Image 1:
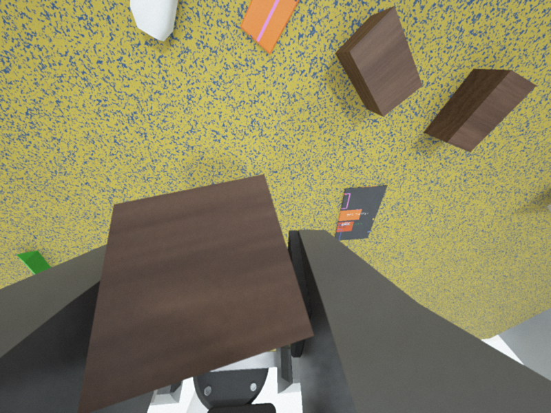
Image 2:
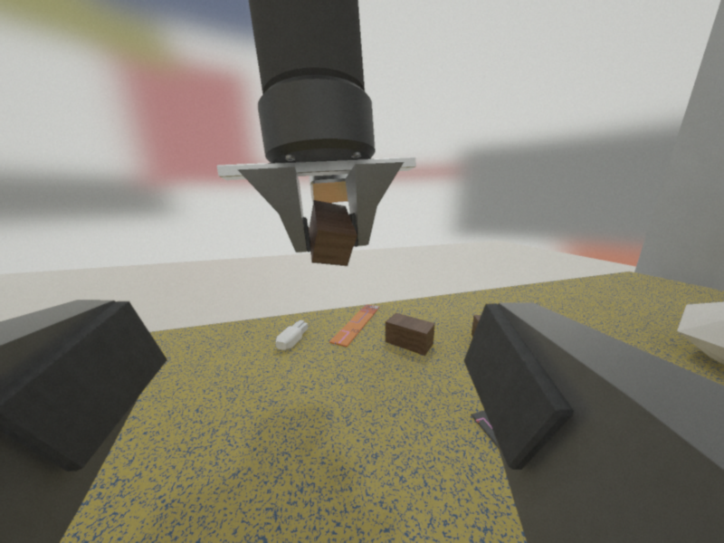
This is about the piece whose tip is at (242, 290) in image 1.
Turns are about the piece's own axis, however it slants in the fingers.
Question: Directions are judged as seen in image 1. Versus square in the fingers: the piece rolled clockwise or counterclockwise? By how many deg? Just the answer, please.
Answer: Counterclockwise, 15.3 degrees
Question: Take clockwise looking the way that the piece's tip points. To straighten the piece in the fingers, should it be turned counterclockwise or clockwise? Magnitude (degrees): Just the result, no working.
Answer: Clockwise, 15.3 degrees
